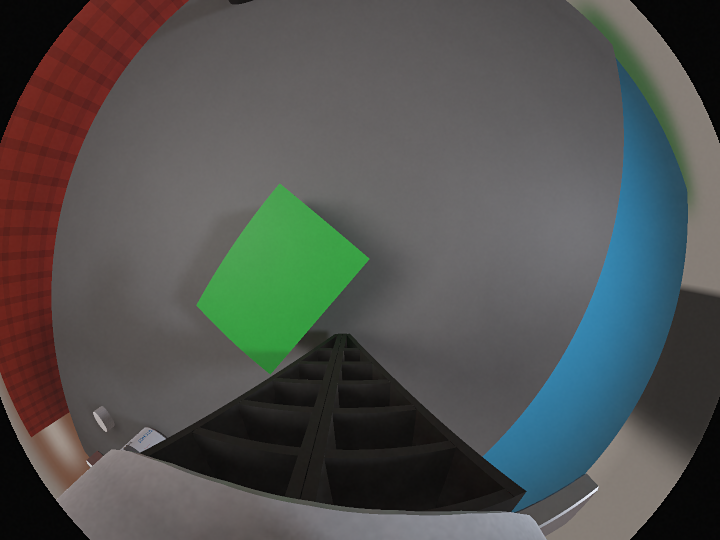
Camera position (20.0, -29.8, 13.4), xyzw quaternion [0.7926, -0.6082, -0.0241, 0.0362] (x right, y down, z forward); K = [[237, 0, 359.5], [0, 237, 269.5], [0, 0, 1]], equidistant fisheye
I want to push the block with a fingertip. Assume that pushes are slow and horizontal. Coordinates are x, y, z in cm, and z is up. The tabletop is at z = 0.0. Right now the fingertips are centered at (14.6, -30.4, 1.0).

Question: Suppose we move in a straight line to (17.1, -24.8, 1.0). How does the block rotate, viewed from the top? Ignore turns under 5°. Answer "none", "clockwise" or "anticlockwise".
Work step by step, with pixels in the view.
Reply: The push goes from (342, 344) to (258, 276).
In the view, it goes mostly left.
The center of mass is at (283, 279). Projected to the push's height, it's at (289, 277).
The push's line passes below the center of mass.
Pushing left, below the center of mass, turns it clockwise.
Answer: clockwise

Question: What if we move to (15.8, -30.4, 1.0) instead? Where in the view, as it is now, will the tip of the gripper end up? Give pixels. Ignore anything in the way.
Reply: (348, 325)

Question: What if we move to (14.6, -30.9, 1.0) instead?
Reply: (351, 346)
